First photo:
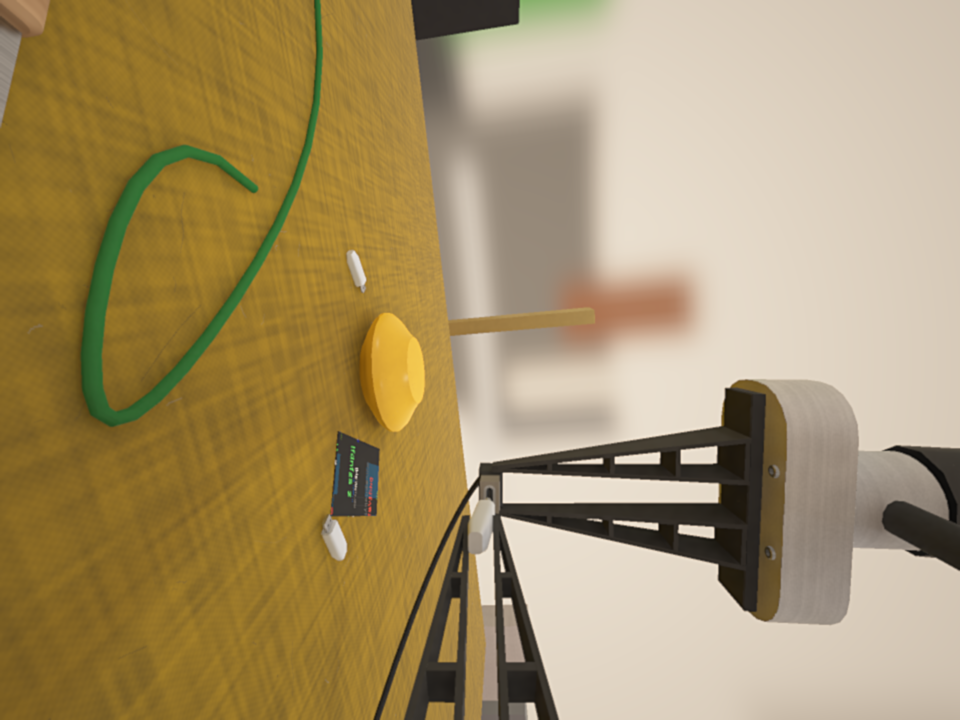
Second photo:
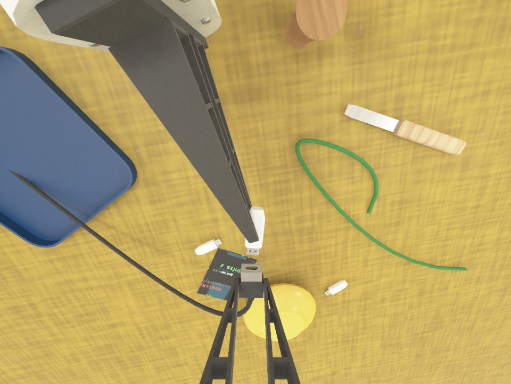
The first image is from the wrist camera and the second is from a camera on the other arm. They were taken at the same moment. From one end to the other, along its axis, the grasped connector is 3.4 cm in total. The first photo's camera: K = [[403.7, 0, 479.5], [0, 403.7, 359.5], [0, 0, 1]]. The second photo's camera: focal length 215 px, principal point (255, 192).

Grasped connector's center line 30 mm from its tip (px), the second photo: (256, 213)
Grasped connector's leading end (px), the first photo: (487, 507)
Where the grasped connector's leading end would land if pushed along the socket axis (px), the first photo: (489, 496)
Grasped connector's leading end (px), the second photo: (252, 254)
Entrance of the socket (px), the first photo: (489, 497)
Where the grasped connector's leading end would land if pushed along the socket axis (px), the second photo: (252, 267)
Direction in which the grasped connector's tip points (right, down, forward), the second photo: [-0.09, 0.94, 0.34]
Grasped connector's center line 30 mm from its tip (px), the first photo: (477, 538)

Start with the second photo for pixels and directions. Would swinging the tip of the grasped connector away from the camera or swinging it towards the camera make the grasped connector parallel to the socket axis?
Away

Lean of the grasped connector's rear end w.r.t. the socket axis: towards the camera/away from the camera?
Away
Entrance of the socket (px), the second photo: (251, 268)
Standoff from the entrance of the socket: 11.9 mm

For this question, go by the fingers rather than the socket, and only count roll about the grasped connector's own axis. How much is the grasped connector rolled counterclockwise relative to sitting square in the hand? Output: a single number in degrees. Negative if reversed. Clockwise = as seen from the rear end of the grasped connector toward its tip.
-1
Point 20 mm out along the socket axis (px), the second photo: (251, 244)
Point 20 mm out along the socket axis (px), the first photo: (487, 517)

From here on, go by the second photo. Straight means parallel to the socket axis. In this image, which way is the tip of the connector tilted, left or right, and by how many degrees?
Left, 4 degrees

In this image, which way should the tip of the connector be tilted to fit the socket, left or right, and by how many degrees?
Right, 4 degrees

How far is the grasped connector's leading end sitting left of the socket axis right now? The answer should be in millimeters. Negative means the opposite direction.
-0.6

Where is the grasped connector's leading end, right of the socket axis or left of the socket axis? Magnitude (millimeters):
Right, 0.6 mm

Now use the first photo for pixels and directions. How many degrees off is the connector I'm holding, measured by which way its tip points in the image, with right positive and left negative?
5°

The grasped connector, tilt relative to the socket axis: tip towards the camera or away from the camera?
Away

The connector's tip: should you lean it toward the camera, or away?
toward
